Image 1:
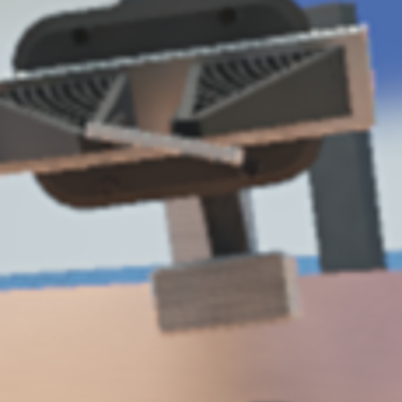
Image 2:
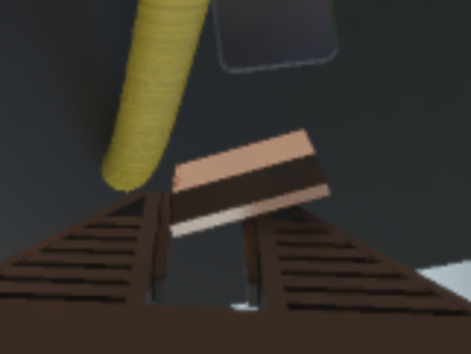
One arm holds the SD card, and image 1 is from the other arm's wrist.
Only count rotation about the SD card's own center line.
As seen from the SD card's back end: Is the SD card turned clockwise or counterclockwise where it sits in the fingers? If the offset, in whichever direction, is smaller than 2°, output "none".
counterclockwise
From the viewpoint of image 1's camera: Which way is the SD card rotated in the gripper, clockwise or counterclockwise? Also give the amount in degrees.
clockwise, 18°
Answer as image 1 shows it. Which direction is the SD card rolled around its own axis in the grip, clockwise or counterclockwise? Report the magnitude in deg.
clockwise, 18°
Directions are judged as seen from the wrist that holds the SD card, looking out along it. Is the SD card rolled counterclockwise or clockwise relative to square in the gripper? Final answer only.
counterclockwise
